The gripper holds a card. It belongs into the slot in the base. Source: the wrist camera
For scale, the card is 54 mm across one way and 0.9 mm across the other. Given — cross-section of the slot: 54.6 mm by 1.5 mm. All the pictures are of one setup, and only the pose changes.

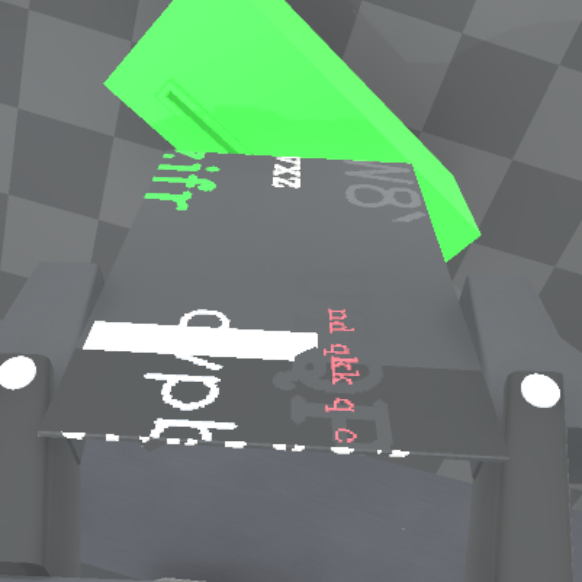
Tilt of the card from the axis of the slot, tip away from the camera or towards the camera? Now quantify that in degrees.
2° towards
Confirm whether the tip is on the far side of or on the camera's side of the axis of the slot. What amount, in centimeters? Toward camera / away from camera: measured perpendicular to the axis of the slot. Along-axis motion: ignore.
0.7 cm to the camera's side
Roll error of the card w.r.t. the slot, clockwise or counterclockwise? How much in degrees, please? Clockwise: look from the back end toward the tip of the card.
41° counterclockwise
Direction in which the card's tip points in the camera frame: [0.03, -0.52, 0.85]
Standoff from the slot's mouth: 0.3 cm

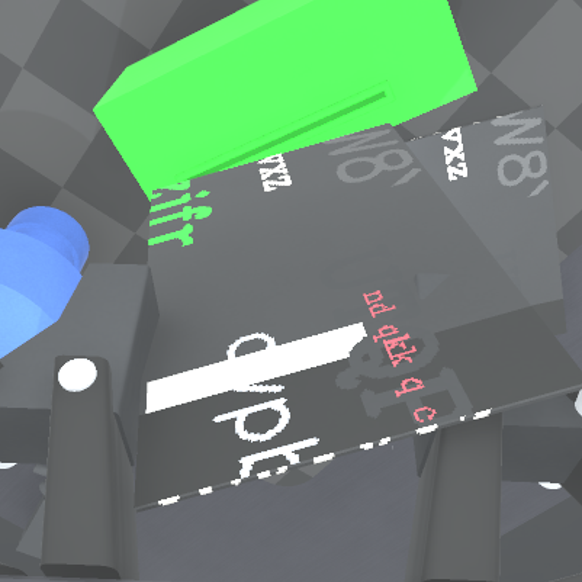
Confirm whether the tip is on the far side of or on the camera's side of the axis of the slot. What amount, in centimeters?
0.3 cm to the camera's side
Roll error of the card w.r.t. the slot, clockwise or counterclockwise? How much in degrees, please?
12° clockwise
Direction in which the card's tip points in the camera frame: [-0.13, -0.52, 0.84]
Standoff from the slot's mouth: 2.0 cm

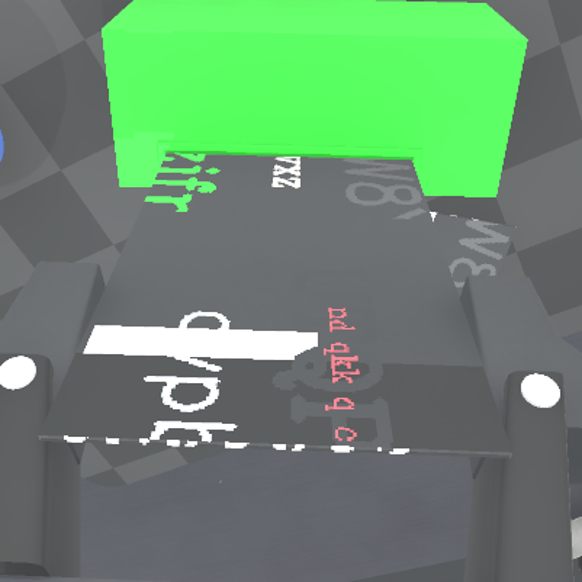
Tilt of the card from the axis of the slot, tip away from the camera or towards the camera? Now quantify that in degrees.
0°
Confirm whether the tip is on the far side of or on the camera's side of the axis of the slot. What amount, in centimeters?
0.0 cm
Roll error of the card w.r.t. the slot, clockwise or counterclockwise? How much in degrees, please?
0°
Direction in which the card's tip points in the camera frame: [0.03, -0.52, 0.85]
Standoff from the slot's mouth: 0.0 cm

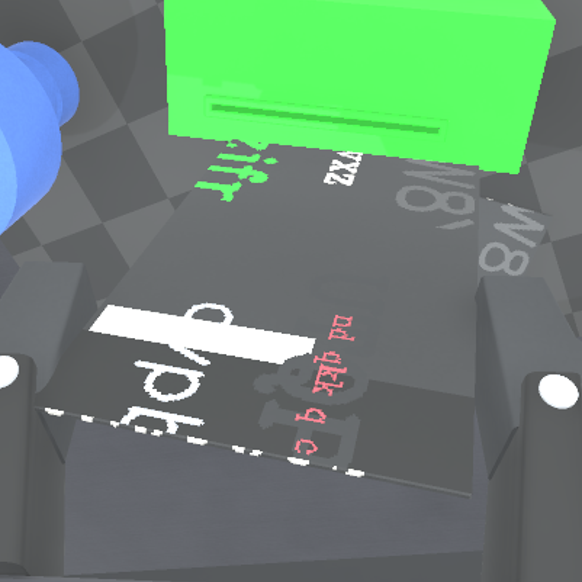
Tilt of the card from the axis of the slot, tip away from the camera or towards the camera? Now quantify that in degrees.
3° towards
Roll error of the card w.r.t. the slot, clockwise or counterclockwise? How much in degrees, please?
2° counterclockwise
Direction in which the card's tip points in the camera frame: [0.25, -0.54, 0.81]
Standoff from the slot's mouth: 1.7 cm
